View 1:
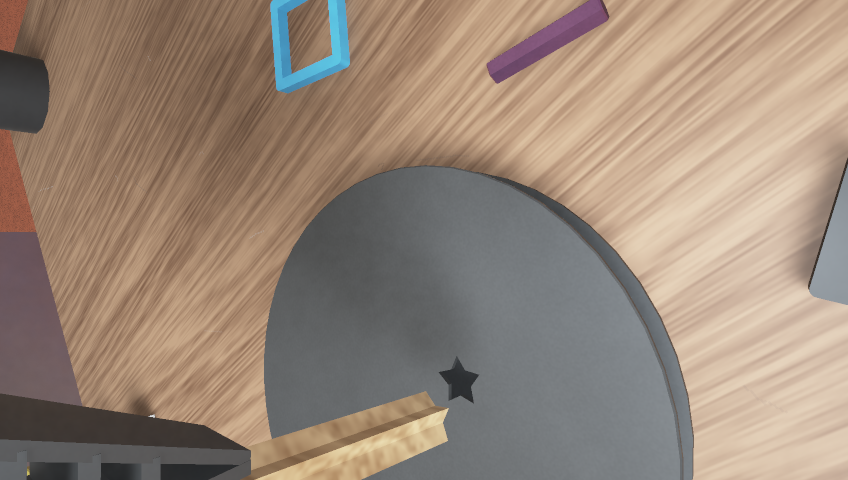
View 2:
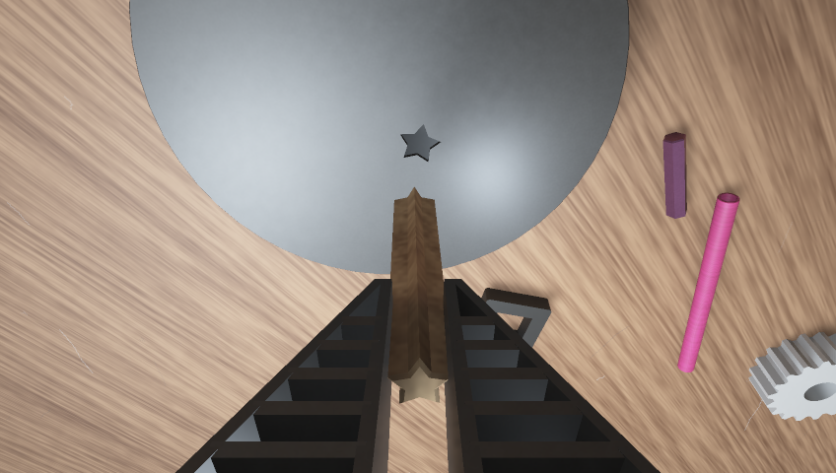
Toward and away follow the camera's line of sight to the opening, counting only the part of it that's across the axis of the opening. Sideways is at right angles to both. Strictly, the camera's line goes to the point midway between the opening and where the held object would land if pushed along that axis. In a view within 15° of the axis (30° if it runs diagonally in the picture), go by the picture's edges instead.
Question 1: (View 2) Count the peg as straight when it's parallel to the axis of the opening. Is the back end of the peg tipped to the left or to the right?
right
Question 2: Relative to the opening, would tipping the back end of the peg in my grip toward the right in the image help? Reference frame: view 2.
No
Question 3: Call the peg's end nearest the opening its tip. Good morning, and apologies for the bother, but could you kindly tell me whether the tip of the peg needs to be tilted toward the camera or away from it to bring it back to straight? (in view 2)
Toward
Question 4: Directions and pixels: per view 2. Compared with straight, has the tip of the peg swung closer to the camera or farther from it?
farther
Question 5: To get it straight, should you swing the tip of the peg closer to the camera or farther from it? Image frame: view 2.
closer
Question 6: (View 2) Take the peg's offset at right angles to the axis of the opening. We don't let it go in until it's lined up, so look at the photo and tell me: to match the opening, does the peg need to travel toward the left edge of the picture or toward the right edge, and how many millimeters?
Toward the right edge, 0.9 mm
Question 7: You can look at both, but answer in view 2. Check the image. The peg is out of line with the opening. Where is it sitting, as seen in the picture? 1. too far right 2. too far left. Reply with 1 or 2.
2
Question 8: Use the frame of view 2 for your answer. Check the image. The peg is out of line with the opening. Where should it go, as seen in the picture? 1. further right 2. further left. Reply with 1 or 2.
1
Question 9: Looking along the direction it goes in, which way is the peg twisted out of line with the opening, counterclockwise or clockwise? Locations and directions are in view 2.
It's twisted 11° counterclockwise out of line.
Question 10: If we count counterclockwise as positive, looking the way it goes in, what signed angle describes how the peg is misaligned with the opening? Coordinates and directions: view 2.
11°
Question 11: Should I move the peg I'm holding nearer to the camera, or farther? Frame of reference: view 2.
I should move it nearer.
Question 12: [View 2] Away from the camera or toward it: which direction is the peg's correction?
Toward the camera.
